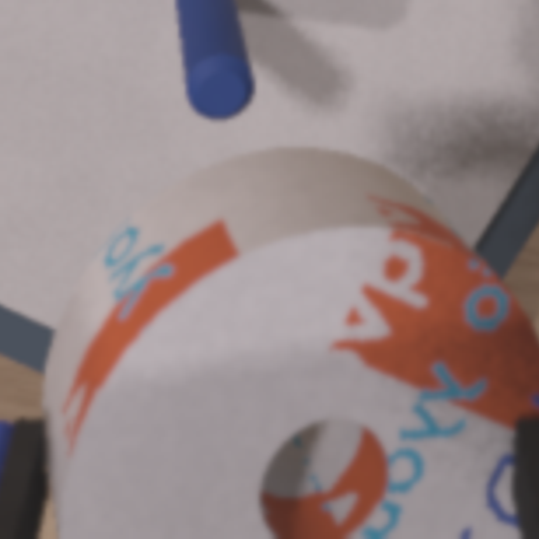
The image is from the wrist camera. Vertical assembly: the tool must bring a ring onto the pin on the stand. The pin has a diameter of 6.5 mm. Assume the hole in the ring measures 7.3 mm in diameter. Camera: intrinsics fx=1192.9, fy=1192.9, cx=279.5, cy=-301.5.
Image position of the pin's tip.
[221, 93]
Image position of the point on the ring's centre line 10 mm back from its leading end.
[321, 476]
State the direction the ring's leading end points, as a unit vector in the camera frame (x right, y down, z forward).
[-0.27, -0.05, 0.96]
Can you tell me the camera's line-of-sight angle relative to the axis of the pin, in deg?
27°
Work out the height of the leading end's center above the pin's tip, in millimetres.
36 mm
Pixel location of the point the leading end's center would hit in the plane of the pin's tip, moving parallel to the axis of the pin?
[221, 93]
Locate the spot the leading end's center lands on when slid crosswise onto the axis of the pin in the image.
[271, 366]
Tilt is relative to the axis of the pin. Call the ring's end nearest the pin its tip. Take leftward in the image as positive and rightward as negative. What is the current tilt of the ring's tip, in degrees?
9°
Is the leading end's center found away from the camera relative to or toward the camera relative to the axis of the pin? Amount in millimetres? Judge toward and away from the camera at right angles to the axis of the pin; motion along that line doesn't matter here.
0 mm
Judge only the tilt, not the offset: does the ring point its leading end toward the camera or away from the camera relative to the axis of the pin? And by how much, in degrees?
away, 4°
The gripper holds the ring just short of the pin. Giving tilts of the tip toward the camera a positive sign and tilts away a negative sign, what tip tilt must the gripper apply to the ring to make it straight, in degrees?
+4°
